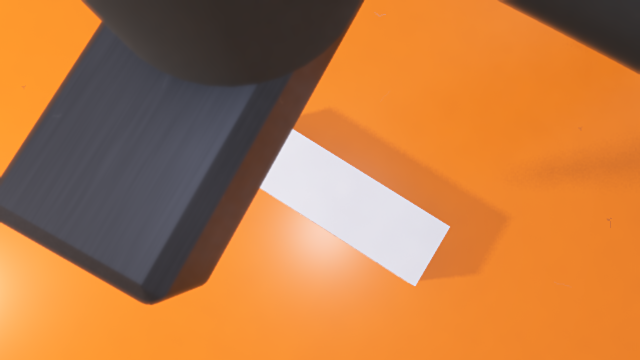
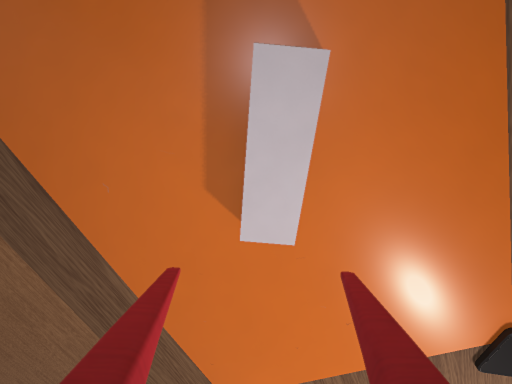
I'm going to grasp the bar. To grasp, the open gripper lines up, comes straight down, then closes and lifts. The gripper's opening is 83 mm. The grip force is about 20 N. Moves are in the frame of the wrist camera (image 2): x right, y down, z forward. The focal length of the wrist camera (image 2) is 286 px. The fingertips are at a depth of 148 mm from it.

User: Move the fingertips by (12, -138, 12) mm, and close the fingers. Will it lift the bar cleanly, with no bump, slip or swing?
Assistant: No.

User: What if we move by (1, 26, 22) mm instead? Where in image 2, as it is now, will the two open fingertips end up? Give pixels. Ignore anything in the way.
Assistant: (192, 302) and (331, 306)

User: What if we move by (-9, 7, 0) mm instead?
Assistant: (162, 283) and (322, 287)

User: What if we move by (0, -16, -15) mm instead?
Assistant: (171, 243) and (350, 247)

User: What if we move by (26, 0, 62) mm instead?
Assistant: (238, 246) and (351, 249)
